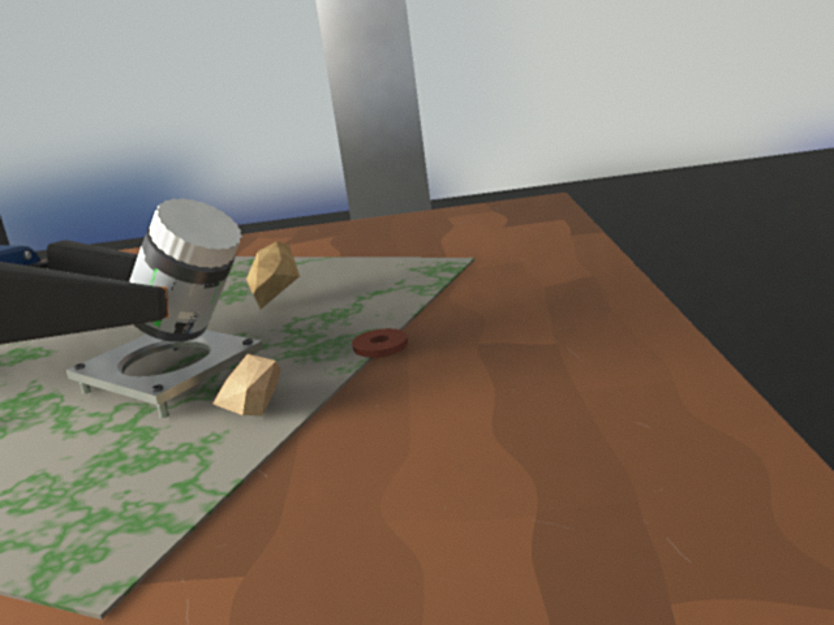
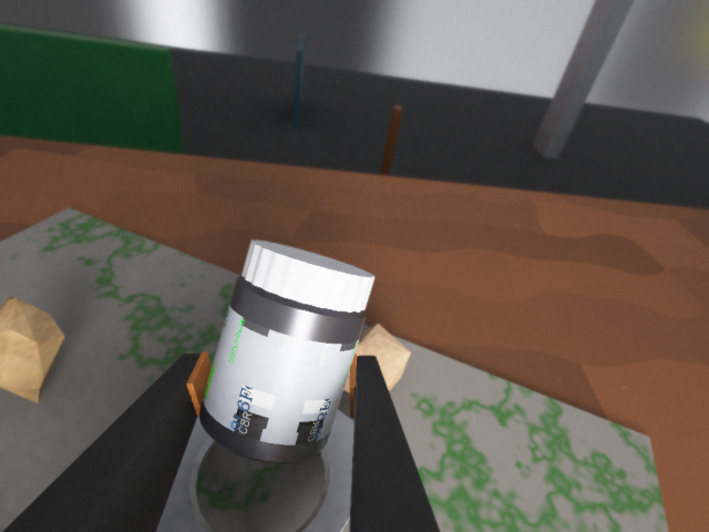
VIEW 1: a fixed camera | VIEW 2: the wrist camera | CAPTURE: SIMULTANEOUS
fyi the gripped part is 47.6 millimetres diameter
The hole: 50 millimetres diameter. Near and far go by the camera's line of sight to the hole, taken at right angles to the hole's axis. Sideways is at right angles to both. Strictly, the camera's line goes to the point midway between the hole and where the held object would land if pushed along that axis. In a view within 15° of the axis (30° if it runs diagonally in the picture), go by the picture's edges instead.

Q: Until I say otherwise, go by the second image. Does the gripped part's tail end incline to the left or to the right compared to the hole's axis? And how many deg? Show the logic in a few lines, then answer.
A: Leading end at (264, 426)
50 mm back along its center line: (302, 298)
If it were straight, that would be at (264, 338)
The difference has a component of 41.7 px to the right
At about 3.11 px/mm, that's 41.7 / 3.11 = 13.4 mm
Its tail end leans asin(13.4 / 50) = 16° that way, so its leading end points to the left
Answer: 16 deg right
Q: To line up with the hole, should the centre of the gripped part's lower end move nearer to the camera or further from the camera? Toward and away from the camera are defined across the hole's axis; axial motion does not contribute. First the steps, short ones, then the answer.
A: The second image: leading end at (264, 426), hole at (262, 471)
The first image: leading end at (165, 316), hole at (165, 355)
Let g be the gap along the axis, d the offset away from the second image's camera, and s the offset to the right in the second image
s ≈ 0.8 mm
In the second image it looks 14.6 mm out along the axis: 0.4 g + 0.92 d - 0.01 s = 14.6
In the first image it looks 22.0 mm out along the axis: 0.94 g - 0.08 d - 0.34 s = 22.0
Solving: g = 24.2 mm, d = 5.4 mm
Answer: nearer
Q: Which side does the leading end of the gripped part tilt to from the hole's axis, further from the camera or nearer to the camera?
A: nearer
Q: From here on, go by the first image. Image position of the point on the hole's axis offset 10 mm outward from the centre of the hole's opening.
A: (161, 340)
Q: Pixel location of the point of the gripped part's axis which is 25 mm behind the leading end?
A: (177, 281)
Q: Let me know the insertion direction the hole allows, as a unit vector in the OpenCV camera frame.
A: [0.12, 0.93, 0.35]
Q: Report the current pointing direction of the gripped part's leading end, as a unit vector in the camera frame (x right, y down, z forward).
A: [-0.44, 0.76, 0.48]
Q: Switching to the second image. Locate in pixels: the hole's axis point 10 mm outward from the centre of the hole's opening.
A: (262, 459)
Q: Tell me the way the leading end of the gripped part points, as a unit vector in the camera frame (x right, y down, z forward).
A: [-0.29, 0.95, 0.08]
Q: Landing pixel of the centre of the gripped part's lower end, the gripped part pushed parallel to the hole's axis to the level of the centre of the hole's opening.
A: (264, 457)
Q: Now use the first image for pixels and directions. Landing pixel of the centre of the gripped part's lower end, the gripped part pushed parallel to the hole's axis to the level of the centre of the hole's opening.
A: (174, 354)
